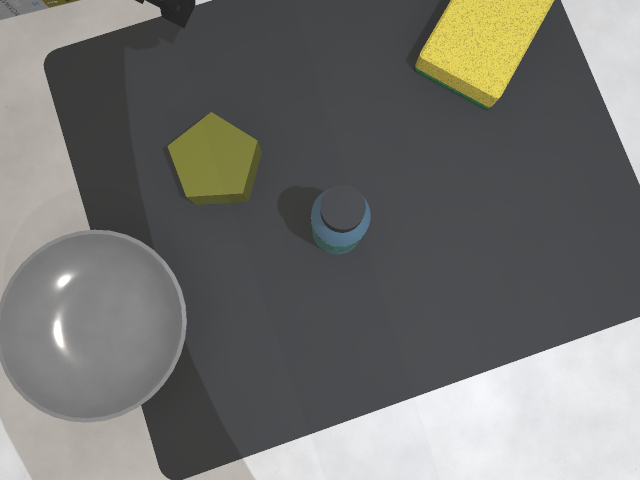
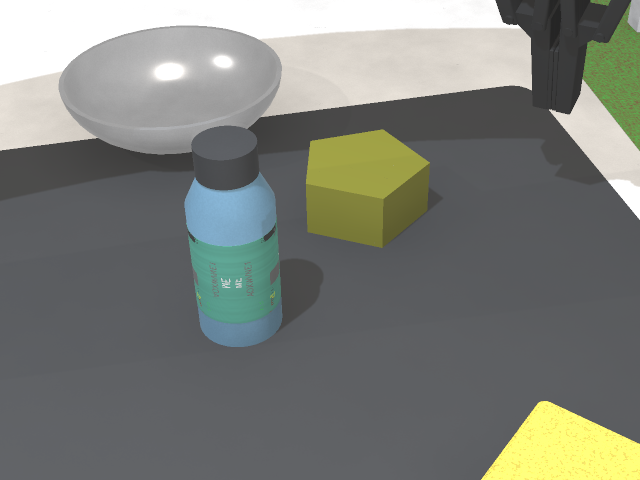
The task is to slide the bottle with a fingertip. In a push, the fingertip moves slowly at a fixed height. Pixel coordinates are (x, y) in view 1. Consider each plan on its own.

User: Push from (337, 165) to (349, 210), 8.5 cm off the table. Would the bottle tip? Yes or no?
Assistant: Yes

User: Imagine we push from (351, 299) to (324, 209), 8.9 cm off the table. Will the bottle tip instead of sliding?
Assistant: Yes
